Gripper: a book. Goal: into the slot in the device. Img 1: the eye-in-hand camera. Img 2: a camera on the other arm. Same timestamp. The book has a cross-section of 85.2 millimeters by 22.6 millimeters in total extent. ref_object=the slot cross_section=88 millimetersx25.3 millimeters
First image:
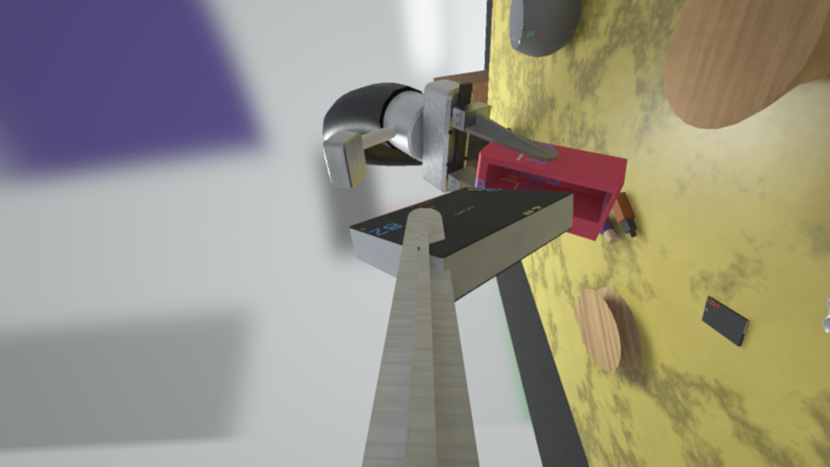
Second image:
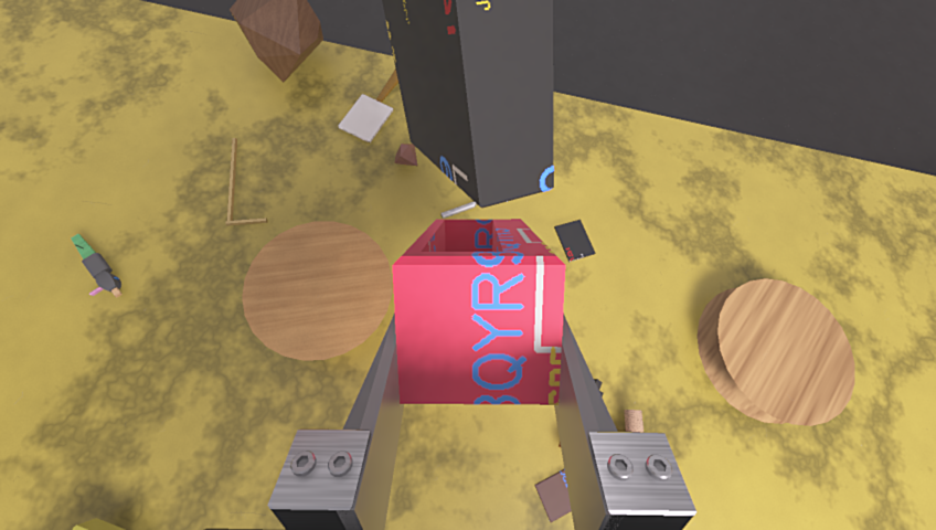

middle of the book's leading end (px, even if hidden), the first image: (511, 204)
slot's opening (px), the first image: (540, 191)
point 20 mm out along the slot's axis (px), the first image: (533, 204)
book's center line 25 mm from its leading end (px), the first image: (489, 214)
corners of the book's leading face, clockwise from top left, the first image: (466, 188), (572, 193), (571, 226), (468, 212)
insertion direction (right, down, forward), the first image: [0.53, -0.54, 0.65]
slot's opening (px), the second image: (466, 231)
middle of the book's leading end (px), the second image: (466, 162)
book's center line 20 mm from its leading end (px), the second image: (458, 104)
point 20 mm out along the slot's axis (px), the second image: (465, 182)
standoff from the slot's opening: 27.4 mm
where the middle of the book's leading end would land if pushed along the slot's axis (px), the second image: (466, 236)
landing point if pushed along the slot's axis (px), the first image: (522, 187)

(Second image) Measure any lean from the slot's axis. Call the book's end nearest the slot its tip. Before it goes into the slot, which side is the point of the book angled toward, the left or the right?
It's angled toward the right.

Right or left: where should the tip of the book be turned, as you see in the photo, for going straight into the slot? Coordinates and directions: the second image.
left

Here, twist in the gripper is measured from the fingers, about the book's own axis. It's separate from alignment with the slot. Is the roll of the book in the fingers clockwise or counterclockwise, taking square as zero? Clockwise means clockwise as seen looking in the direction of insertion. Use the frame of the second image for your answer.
counterclockwise

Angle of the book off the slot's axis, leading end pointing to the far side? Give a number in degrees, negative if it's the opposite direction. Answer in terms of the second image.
19

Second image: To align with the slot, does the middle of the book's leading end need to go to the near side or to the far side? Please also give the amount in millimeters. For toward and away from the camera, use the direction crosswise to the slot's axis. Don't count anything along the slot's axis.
13.6 mm to the far side

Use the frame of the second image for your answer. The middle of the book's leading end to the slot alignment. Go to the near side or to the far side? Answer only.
far side

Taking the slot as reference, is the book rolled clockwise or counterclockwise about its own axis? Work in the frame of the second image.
counterclockwise
